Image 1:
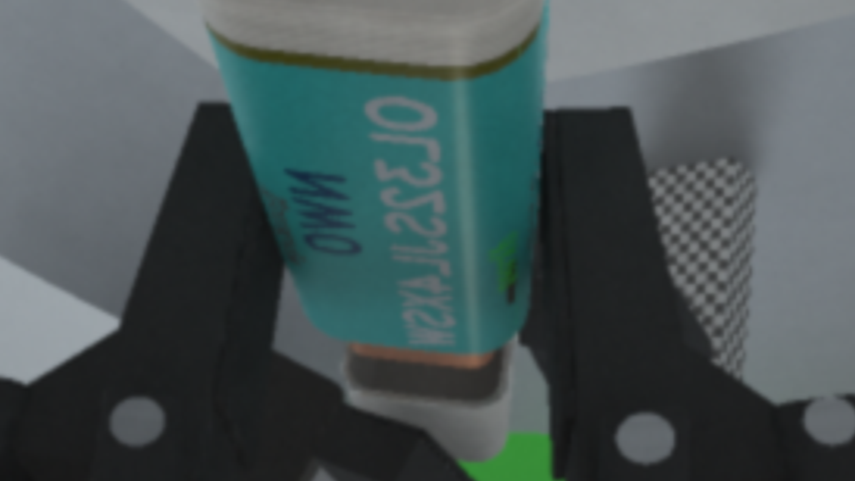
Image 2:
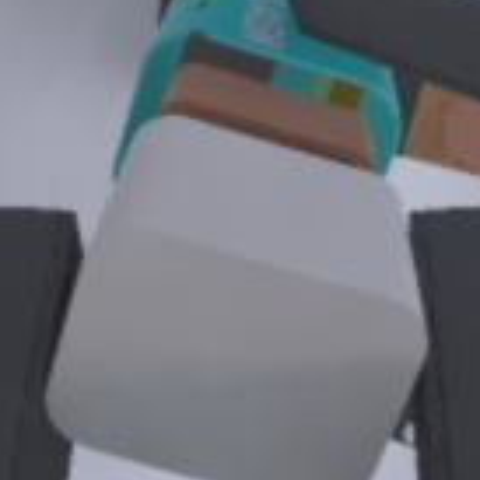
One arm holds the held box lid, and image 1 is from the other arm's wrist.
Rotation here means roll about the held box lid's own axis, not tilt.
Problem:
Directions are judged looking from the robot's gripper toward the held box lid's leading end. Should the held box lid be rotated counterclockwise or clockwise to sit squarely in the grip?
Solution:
Counterclockwise
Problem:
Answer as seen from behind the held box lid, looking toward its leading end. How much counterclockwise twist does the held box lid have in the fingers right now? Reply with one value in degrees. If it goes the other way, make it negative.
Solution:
-18
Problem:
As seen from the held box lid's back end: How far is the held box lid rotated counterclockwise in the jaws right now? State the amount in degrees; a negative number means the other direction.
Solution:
-18
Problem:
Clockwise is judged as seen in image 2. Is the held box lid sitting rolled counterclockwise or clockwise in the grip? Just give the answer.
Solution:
Clockwise
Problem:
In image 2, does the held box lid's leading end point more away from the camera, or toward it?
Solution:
Away
